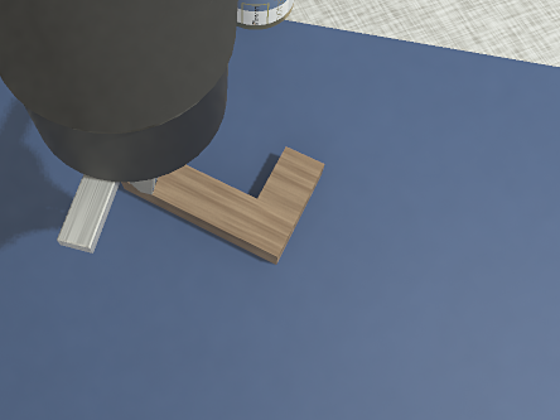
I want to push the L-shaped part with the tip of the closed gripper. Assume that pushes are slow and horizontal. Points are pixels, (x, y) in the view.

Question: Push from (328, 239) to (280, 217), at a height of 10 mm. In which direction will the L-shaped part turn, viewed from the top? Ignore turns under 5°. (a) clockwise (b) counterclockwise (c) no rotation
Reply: c
